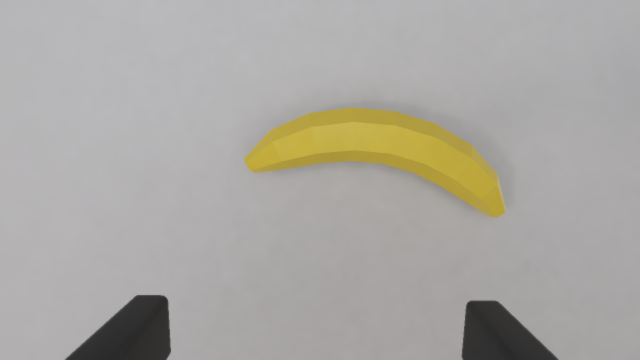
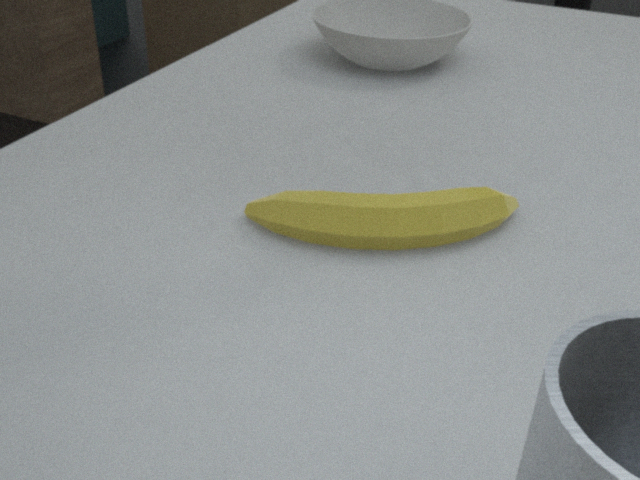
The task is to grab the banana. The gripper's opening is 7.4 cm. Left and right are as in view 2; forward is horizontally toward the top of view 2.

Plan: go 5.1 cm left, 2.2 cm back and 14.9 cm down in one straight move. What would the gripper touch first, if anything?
The banana
